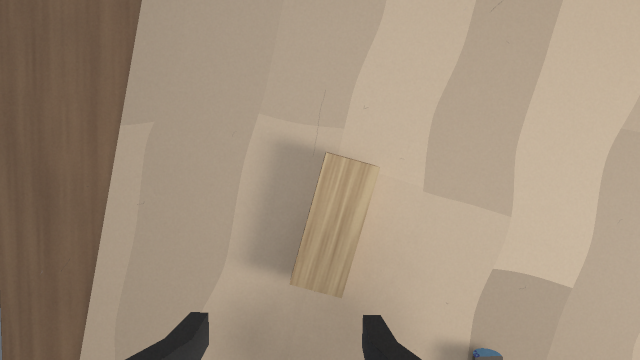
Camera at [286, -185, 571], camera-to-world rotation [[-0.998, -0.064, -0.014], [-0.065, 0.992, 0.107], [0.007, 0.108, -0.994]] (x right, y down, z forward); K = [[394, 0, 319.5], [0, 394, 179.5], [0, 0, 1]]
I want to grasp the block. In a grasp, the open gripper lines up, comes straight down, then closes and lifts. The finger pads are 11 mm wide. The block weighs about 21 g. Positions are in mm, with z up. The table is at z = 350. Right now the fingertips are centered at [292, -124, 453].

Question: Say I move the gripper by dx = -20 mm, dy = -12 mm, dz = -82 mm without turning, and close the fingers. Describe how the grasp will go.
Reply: The fingers miss it, and close on air.
